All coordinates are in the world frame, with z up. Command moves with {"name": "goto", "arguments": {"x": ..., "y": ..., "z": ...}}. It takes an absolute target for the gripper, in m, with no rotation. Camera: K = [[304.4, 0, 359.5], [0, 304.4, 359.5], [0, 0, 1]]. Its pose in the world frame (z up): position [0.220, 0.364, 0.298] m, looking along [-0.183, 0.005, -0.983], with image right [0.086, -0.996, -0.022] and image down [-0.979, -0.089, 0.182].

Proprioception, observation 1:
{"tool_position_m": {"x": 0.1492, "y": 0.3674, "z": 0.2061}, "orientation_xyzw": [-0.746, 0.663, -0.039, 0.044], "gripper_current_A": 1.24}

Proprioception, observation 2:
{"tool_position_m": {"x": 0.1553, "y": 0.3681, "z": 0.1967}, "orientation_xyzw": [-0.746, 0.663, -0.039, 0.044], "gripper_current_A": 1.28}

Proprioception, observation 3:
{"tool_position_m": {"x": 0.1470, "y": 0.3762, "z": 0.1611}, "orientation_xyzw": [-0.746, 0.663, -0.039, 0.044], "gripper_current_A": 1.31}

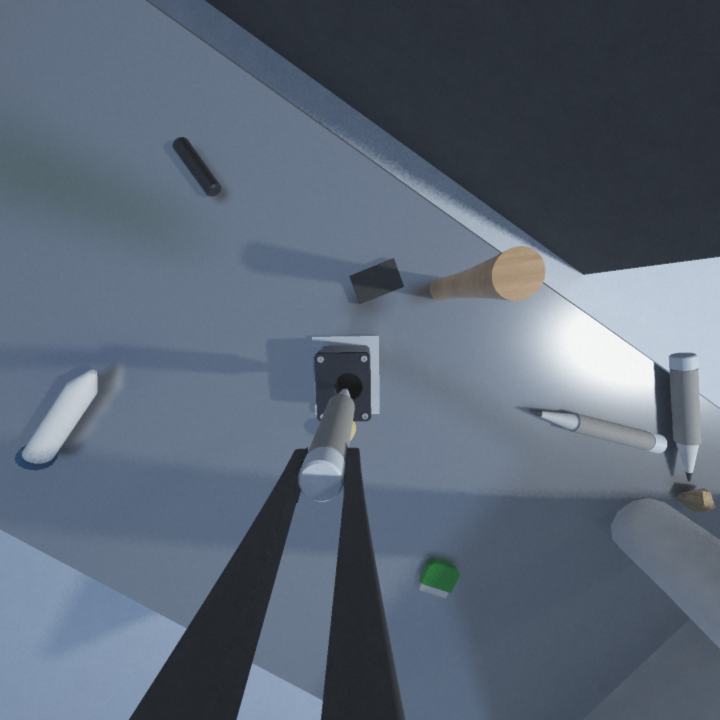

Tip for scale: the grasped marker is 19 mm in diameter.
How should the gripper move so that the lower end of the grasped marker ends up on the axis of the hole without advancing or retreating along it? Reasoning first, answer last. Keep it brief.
Now at {"x": 0.1470, "y": 0.3762, "z": 0.1611}
Move by {"x": 0.0002, "y": -0.0016, "z": 0.0000}
x: 0.1470 + 0.0002 = 0.1472
y: 0.3762 - 0.0016 = 0.3746
z: 0.1611 + 0.0000 = 0.1611
=> {"name": "goto", "arguments": {"x": 0.1472, "y": 0.3746, "z": 0.1611}}
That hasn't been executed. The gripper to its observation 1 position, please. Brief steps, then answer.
Now at {"x": 0.1470, "y": 0.3762, "z": 0.1611}
Move by {"x": 0.0022, "y": -0.0088, "z": 0.0450}
x: 0.1470 + 0.0022 = 0.1492
y: 0.3762 - 0.0088 = 0.3674
z: 0.1611 + 0.0450 = 0.2061
=> {"name": "goto", "arguments": {"x": 0.1492, "y": 0.3674, "z": 0.2061}}
